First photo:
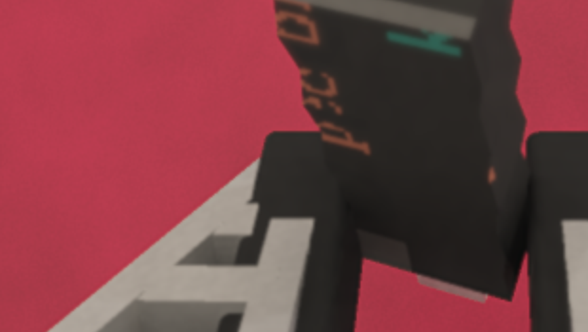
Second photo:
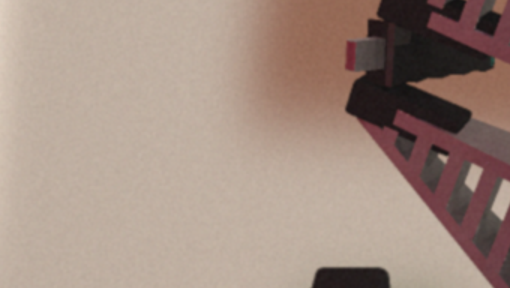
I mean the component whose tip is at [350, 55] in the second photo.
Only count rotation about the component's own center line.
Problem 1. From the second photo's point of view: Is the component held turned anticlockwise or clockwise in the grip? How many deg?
anticlockwise, 17°
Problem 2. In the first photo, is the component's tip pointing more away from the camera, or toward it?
away
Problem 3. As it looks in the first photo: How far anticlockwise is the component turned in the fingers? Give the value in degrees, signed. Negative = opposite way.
-17
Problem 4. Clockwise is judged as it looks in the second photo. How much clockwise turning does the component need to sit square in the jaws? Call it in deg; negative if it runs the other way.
17
